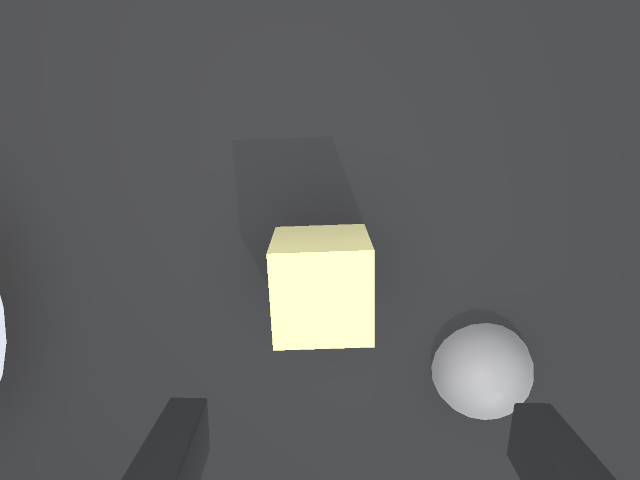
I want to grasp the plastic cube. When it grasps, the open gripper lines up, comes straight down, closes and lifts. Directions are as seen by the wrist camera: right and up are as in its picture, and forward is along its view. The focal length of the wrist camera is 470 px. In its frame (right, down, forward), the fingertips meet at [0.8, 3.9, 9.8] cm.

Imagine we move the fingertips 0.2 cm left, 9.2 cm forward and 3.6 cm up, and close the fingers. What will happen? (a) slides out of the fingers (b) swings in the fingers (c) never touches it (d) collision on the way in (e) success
e

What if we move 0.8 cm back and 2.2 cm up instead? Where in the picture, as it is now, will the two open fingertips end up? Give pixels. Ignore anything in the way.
[198, 327] and [528, 332]

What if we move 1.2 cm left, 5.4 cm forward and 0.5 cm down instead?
[211, 375] and [406, 378]

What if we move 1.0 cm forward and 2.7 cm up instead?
[219, 292] and [492, 297]

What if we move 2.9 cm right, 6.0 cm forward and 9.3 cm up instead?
[337, 78] and [524, 83]
